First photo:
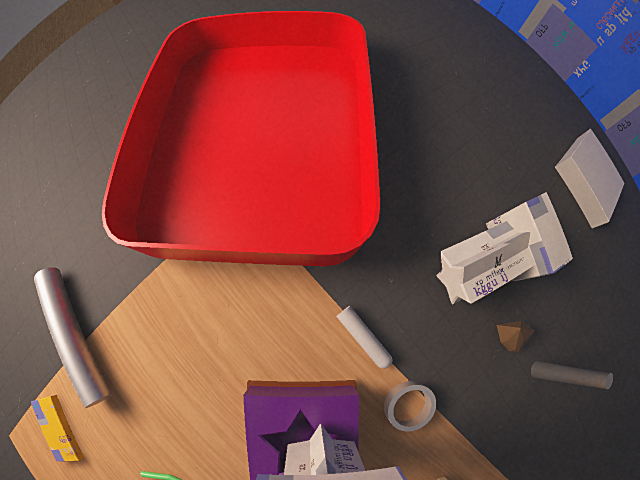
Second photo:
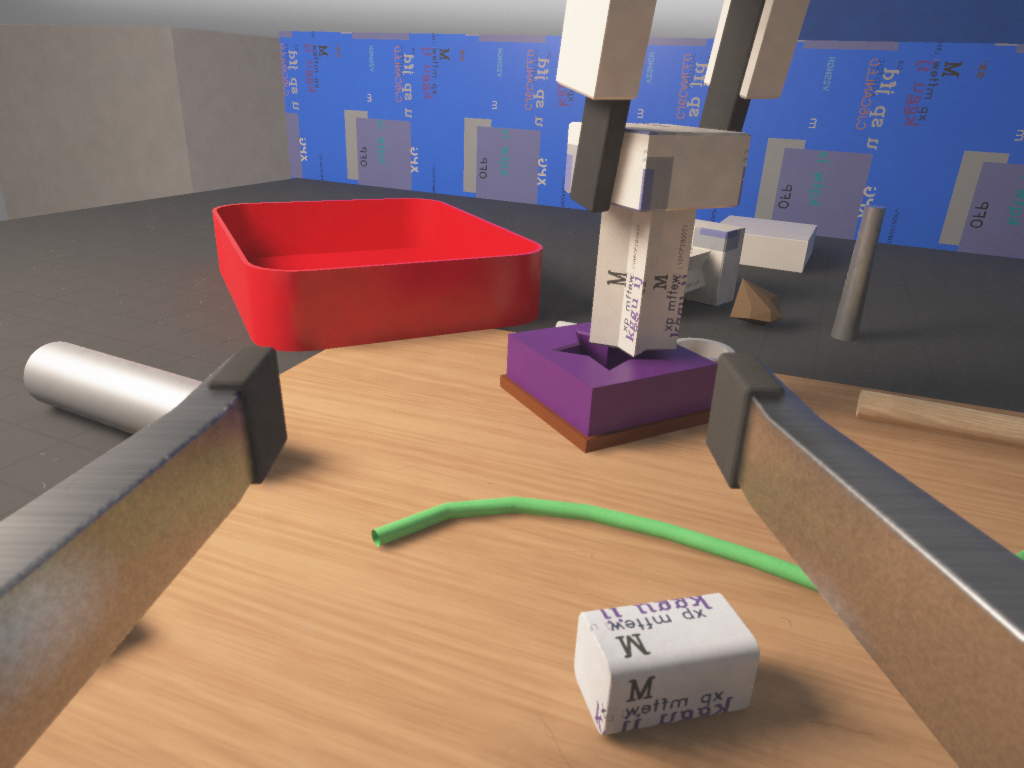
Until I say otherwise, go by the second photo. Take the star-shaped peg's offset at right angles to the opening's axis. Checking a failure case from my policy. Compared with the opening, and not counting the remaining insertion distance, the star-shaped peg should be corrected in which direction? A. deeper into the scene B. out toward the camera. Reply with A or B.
B

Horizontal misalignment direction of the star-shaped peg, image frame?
right

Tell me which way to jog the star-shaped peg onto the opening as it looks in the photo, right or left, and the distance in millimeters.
Left, 9.6 millimeters
